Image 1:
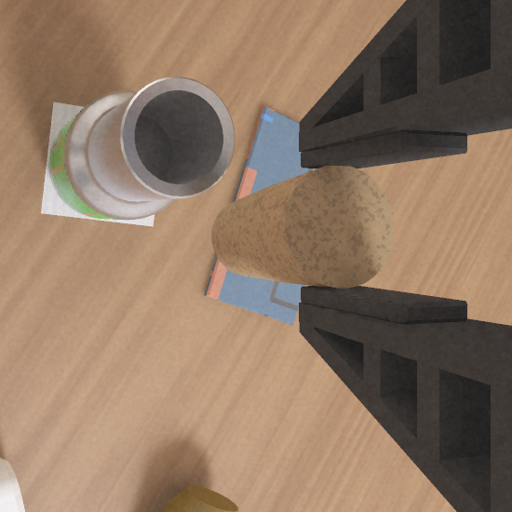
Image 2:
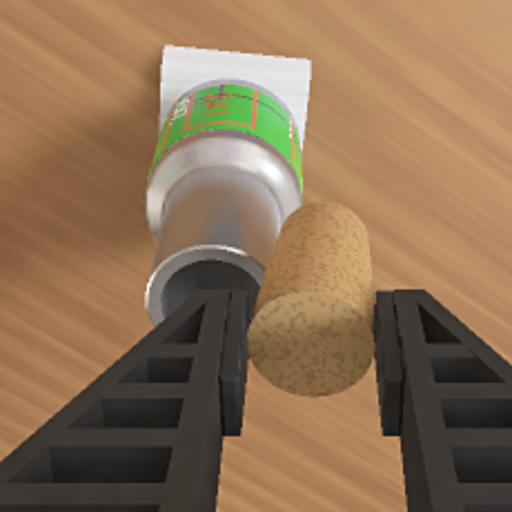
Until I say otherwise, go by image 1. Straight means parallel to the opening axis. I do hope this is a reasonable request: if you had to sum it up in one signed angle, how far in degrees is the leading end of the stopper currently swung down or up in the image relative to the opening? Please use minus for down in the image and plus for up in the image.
-6°
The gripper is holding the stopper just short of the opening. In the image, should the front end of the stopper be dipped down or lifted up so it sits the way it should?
up
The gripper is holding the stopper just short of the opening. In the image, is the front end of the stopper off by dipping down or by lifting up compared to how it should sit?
down
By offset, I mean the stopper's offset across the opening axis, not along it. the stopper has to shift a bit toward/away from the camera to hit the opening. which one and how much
toward, 10.7 mm
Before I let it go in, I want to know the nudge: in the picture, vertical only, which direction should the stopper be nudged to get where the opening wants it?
Up
